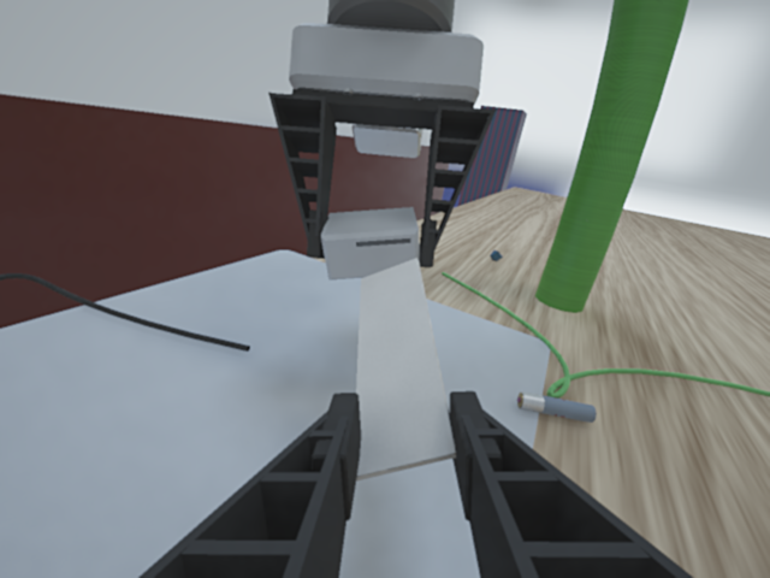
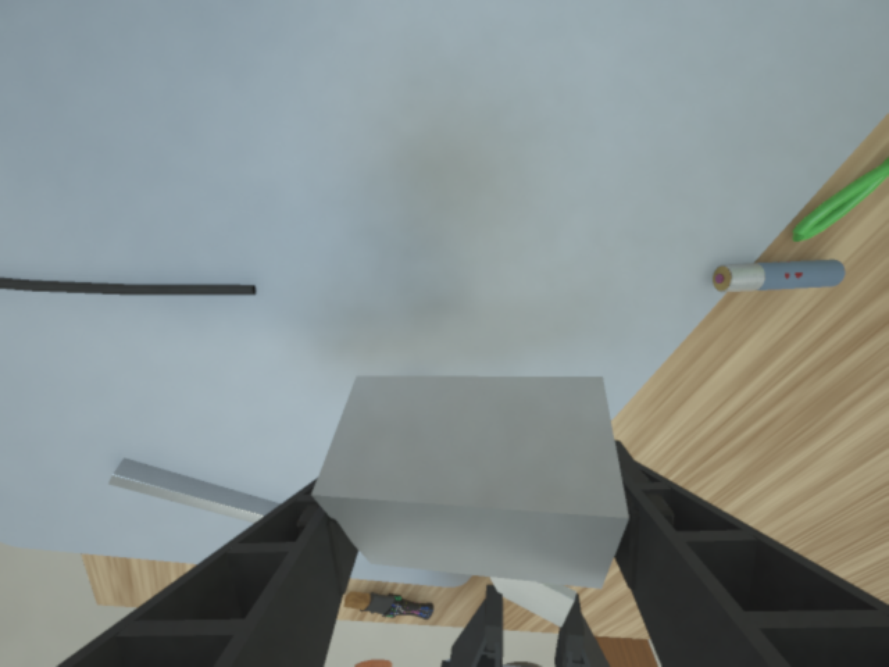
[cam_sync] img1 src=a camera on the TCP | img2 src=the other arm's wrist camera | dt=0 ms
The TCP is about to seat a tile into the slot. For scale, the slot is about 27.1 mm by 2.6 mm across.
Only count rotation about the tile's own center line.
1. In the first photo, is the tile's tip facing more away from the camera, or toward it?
Away
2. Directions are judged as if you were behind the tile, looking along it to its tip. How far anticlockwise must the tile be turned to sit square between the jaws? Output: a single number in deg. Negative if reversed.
-20
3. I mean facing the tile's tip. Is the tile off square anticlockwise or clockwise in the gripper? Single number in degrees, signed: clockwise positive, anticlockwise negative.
20
